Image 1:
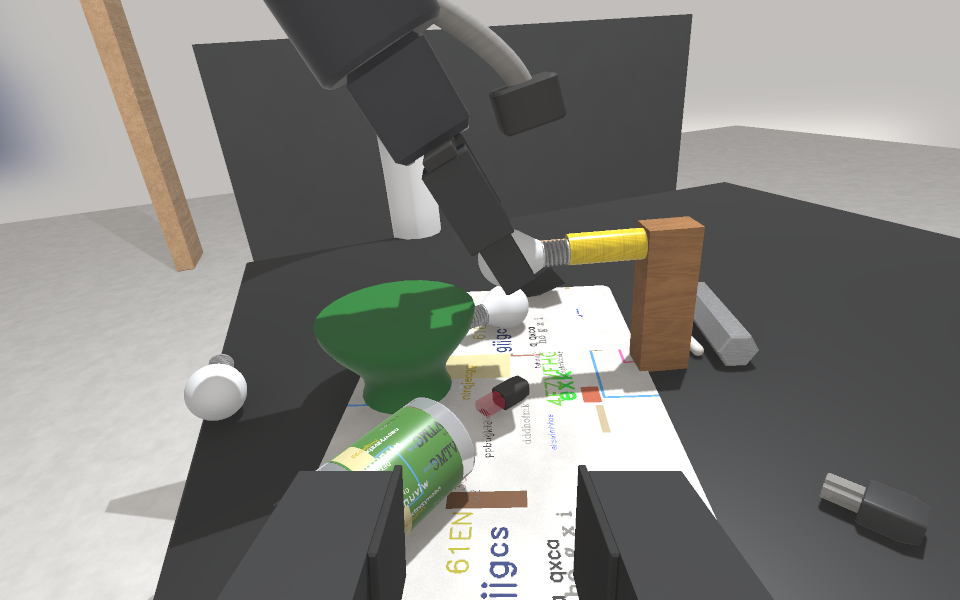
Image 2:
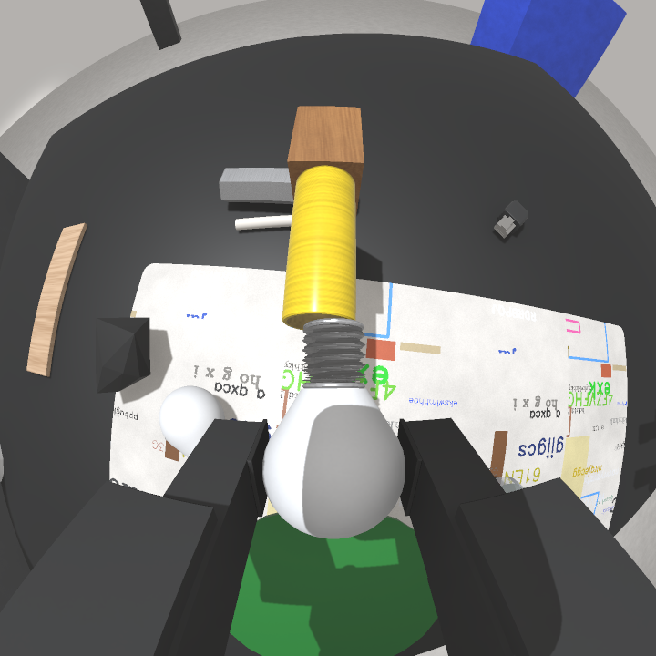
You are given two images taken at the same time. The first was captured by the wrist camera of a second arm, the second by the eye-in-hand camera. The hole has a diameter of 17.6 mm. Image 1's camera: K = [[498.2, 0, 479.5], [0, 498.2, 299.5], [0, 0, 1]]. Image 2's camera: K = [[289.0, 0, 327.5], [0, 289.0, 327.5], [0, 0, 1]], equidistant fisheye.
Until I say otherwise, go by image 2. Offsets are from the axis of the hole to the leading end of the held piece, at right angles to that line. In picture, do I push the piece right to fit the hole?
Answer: No

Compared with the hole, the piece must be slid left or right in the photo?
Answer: Left

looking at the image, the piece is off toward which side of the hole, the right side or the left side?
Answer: the right side

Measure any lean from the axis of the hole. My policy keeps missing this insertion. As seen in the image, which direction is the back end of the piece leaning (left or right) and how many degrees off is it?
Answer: Right, 2 degrees

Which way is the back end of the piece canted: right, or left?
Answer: It's canted right.
